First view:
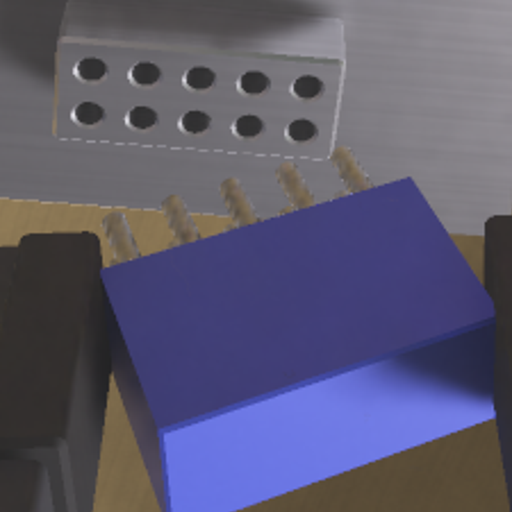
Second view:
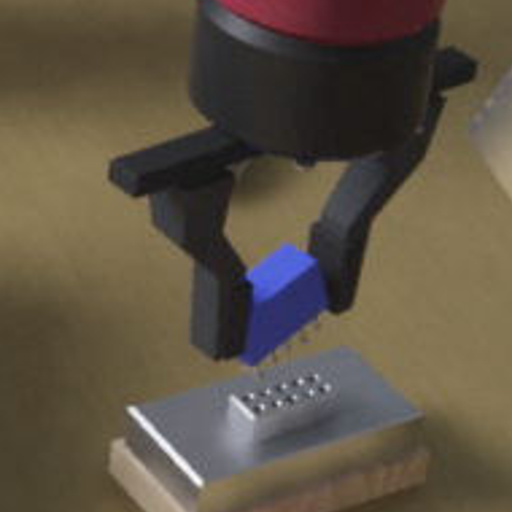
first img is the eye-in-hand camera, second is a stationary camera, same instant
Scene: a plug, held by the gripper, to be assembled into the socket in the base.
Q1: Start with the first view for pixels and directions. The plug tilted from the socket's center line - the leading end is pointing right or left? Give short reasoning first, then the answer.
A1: Leading end at (231, 209)
20 mm back along its center line: (318, 385)
If it were straight, that would be at (223, 388)
The difference has a component of 96.1 px right
At about 13.45 px/mm, that's 96.1 / 13.45 = 7.1 mm
Its rear end leans asin(7.1 / 20) = 21° that way, so its leading end points left
=> left
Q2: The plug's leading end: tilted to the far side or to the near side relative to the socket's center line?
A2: near side
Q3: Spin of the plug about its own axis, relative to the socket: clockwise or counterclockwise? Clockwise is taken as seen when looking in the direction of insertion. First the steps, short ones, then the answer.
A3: Across its leading end, its midline runs from (105, 246) to (351, 174)
Matched to the socket, that would run from (104, 231) to (350, 188)
So it's rolled about 8° counterclockwise
=> counterclockwise
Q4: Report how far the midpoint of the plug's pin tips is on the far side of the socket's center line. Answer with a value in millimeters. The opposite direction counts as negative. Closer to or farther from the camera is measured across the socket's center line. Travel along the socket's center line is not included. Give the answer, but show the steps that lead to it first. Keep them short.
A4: The first view: leading end at (231, 209), socket at (197, 102)
The second view: leading end at (282, 348), socket at (285, 393)
Let g be the gap along the axis, d the offset away from the first view's camera, and s the offset to the right in the first view
s ≈ 3.7 mm
In the first view it looks 8.8 mm out along the axis: 0.59 g + 0.81 d - 0.02 s = 8.8
In the second view it looks 11.0 mm out along the axis: 0.81 g + 0.44 d - 0.38 s = 11.0
Solving: g = 15.5 mm, d = -0.3 mm
=> -0.3
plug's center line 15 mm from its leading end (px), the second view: (270, 307)
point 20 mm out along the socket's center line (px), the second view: (295, 329)
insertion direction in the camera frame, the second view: [-0.13, 0.82, 0.55]
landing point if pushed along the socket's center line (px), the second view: (274, 397)
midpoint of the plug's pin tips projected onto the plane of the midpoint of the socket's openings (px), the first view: (236, 101)
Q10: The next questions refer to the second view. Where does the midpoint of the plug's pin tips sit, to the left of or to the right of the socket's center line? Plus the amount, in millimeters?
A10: left, 2.5 mm
